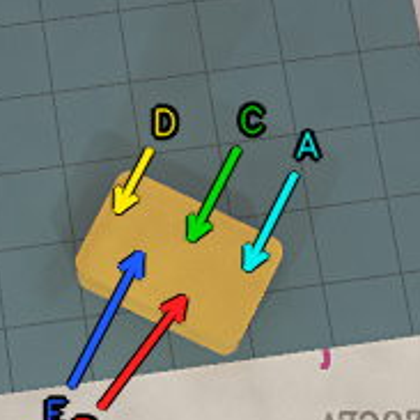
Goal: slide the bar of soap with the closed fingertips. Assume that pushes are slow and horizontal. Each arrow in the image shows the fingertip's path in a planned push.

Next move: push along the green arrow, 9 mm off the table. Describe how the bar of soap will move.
It slides along with almost no turn.

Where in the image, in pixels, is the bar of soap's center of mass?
(178, 263)

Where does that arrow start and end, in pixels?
From (236, 150) to (191, 237)
